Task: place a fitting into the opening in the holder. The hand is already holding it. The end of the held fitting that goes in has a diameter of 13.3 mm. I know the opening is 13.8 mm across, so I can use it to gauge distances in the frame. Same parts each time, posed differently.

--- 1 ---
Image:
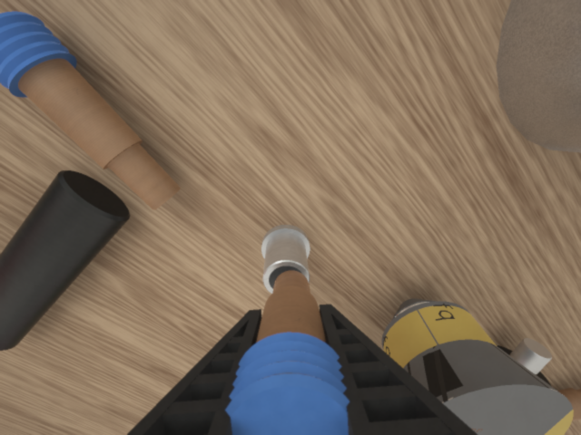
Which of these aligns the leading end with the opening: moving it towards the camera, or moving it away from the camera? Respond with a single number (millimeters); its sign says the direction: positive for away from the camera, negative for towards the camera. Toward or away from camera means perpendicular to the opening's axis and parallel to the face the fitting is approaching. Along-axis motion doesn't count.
+0.1
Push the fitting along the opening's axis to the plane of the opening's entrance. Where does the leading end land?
(291,279)
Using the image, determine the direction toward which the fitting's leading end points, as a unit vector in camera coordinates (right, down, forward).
[0.00, -0.13, 0.99]

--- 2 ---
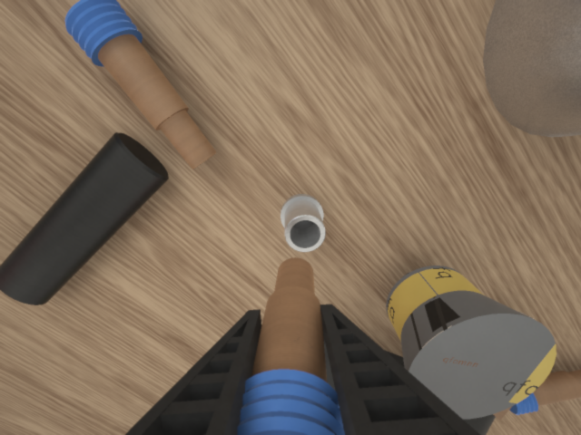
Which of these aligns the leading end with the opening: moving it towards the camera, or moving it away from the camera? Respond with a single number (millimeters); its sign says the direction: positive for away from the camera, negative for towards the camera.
-3.9
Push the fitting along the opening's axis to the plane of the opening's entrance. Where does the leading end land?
(293,243)
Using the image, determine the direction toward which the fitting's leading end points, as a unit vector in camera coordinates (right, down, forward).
[0.04, -0.36, 0.93]

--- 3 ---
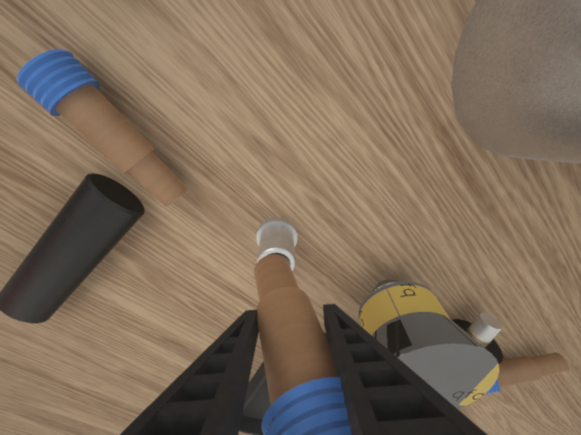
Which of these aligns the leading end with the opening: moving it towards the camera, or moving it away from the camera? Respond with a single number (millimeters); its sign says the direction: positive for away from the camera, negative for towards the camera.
+17.2
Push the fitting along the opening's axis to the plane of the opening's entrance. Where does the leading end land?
(273,233)
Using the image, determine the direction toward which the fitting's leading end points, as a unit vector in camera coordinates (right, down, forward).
[-0.24, -0.42, 0.87]

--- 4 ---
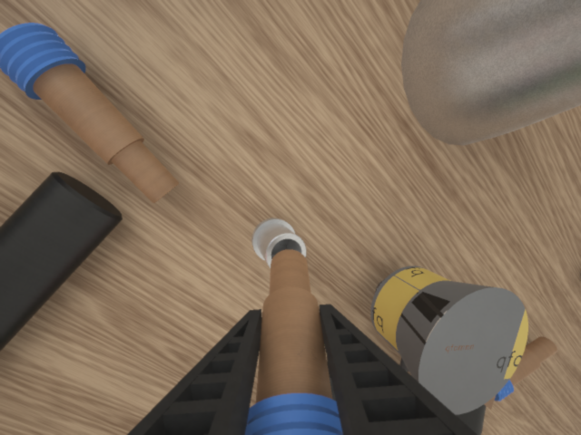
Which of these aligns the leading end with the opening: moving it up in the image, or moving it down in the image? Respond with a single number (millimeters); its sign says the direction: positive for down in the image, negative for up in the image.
+2.2
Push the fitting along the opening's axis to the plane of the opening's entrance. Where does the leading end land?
(277,250)
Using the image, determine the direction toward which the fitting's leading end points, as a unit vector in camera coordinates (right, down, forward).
[-0.04, -0.50, 0.86]

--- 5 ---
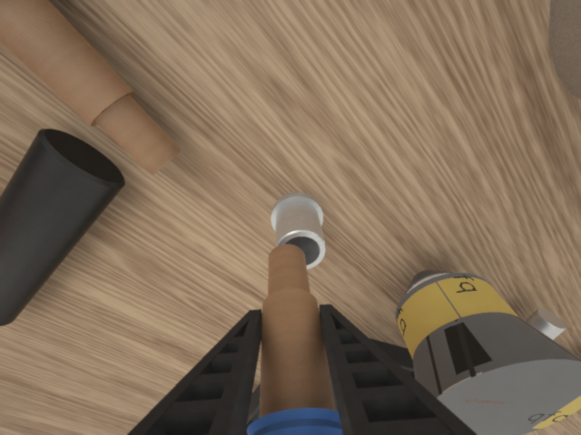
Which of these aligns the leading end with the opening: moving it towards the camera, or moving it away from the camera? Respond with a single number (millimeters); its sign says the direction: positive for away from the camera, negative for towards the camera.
-1.4
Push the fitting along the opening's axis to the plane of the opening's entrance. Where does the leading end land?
(286,256)
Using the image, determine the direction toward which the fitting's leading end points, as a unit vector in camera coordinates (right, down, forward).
[-0.07, -0.60, 0.80]
